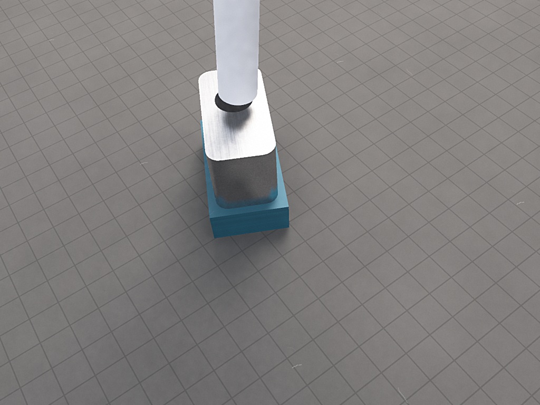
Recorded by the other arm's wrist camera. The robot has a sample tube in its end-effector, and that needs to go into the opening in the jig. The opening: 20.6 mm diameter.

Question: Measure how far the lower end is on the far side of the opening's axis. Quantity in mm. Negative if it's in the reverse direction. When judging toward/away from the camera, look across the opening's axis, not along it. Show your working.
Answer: Lower end at (237, 93), opening at (233, 98)
Gap along the axis ≈ 8.3 mm
Pushed straight in, it lands at (239, 105)
Its miss has a component of 7.4 px nearer to the camera
Scale that way ≈ 1.31 px/mm
Offset = 7.4 / 1.31 = 5.6 mm
Answer: -5.6
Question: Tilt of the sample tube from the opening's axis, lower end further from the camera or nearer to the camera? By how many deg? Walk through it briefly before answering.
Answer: If it were straight, the sample tube would be seen about 49° from end-on
It's seen about 50° from end-on
Its rear end leans 50 - 49 = 1° further from the camera, so its lower end points nearer to the camera
Answer: 1° nearer
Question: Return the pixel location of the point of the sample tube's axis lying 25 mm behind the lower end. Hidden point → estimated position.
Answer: (237, 51)
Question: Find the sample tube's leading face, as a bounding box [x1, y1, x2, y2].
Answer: [220, 82, 255, 105]
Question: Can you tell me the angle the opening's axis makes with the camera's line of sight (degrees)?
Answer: 48
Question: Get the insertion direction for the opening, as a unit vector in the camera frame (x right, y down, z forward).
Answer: [0.04, 0.59, 0.80]
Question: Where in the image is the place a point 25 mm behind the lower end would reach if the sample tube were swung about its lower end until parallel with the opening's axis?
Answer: (233, 52)
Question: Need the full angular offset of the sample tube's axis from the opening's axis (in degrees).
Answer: 5
